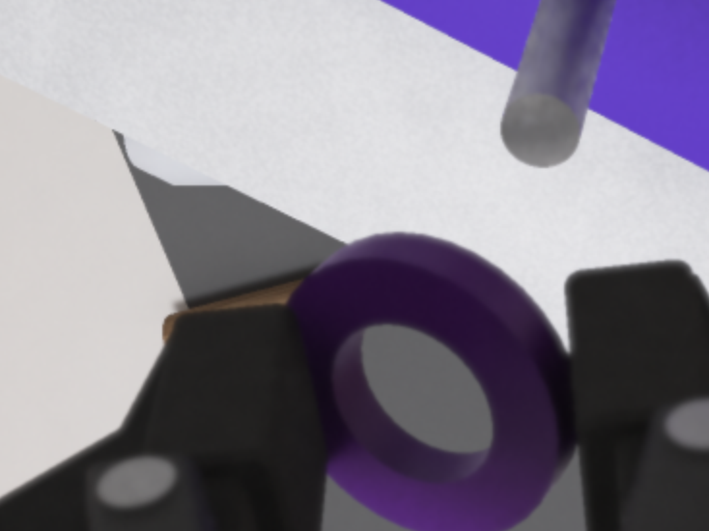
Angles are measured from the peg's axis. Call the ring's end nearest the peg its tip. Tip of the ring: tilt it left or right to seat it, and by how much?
Left by 17°

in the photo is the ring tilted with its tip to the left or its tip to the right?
right

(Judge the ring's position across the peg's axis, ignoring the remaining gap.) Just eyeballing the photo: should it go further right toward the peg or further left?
It should go further right.

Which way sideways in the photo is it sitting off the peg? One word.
left

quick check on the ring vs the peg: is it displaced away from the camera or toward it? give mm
toward the camera, 2.2 mm
